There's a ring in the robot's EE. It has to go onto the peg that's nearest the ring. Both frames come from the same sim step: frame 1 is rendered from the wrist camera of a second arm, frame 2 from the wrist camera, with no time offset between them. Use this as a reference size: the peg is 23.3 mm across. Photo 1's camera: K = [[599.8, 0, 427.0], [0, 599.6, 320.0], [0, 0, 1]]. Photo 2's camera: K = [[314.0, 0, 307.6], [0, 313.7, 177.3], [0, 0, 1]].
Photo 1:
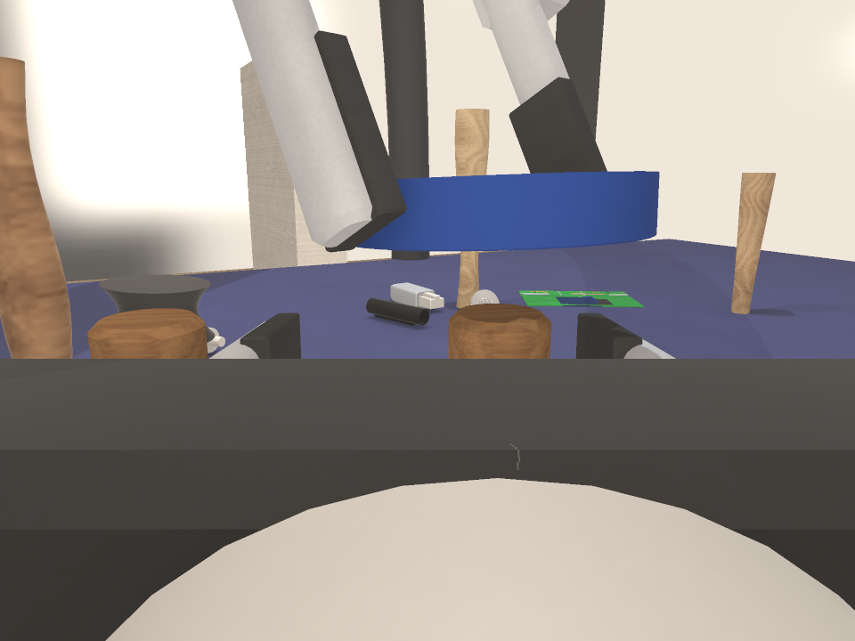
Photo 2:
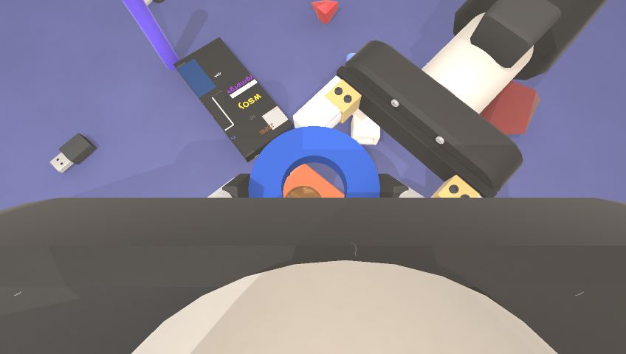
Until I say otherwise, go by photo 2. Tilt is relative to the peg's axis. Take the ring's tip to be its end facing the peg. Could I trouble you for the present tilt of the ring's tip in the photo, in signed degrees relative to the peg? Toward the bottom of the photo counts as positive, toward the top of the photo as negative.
-3°

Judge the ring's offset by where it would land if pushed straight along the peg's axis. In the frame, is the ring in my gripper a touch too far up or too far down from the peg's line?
up

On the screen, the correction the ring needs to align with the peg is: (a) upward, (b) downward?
(b) downward

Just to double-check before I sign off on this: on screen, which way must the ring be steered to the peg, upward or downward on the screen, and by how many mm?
Downward, 2.5 mm

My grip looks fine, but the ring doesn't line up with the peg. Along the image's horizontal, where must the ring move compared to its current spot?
To the left of it.
